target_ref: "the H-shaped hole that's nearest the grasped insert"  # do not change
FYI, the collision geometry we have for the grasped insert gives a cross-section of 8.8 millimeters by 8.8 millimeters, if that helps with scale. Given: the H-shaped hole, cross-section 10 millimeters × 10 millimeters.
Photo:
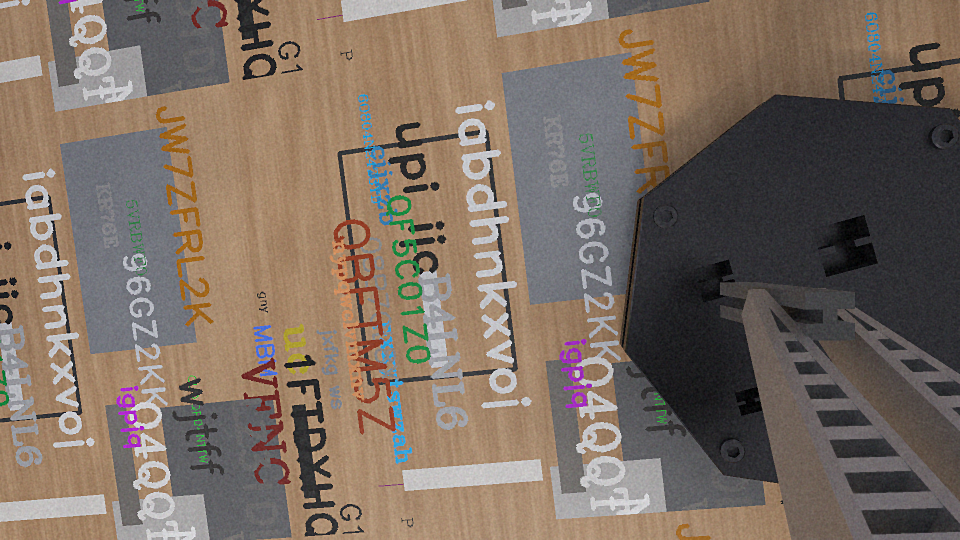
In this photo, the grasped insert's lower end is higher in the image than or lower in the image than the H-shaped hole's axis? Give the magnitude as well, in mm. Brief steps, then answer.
Tip at (737, 299), H-shaped hole at (716, 281)
Gap along the axis ≈ 21.2 mm
Pushed straight in, it lands at (716, 292)
Its miss has a component of 11.5 px down in the image
Scale that way ≈ 3.49 px/mm
Offset = 11.5 / 3.49 = 3.3 mm
Final answer: lower, 3.3 mm
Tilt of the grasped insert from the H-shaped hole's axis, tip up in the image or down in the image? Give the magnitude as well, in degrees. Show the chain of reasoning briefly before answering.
Tip at (737, 299)
30 mm back along its center line: (793, 309)
If it were straight, that would be at (780, 313)
The difference has a component of 3.7 px up in the image
At about 4.88 px/mm, that's 3.7 / 4.88 = 0.8 mm
Its back end leans asin(0.8 / 30) = 2° that way, so its tip points down in the image
Final answer: down, 2°
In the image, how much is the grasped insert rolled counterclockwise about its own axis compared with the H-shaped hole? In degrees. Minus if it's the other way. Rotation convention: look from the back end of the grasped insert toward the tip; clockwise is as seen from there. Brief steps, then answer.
Across its tip, its midline runs from (737, 282) to (737, 316)
Matched to the H-shaped hole, that would run from (733, 282) to (742, 316)
So it's rolled about 15° clockwise
Final answer: -15
